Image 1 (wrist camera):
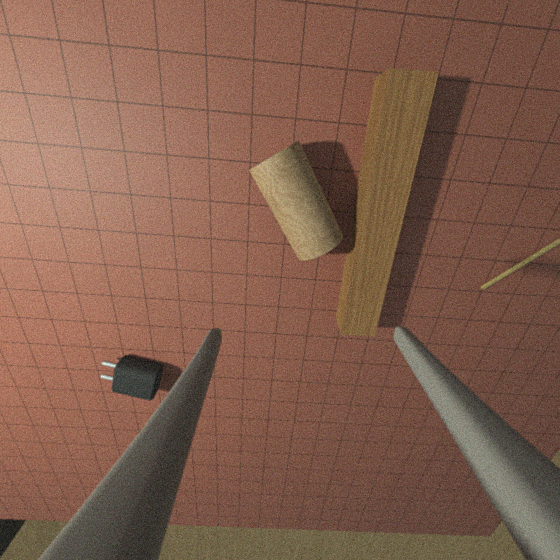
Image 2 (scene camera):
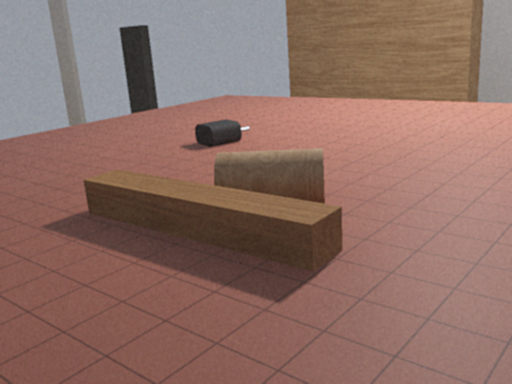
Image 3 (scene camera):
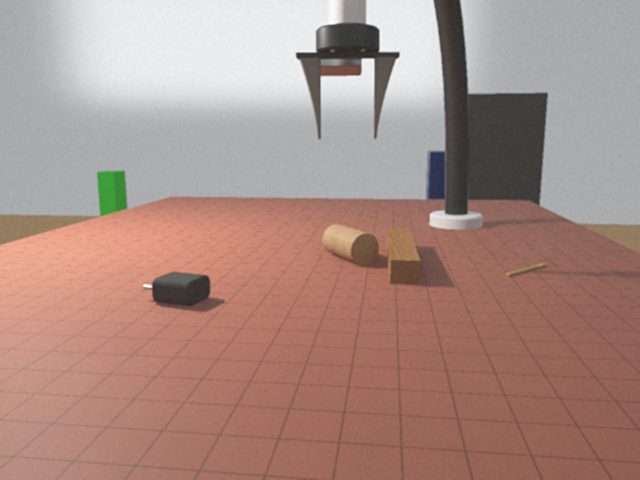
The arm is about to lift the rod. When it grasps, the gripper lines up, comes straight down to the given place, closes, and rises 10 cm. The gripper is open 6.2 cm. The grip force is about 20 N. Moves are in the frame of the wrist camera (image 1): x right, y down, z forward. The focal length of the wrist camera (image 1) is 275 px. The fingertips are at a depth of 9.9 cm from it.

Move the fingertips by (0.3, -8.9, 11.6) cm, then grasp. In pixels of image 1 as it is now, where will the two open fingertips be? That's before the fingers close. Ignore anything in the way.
(257, 191) and (336, 190)

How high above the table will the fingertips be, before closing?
1.0 cm

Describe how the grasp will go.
It's held firmly, and lifts cleanly.
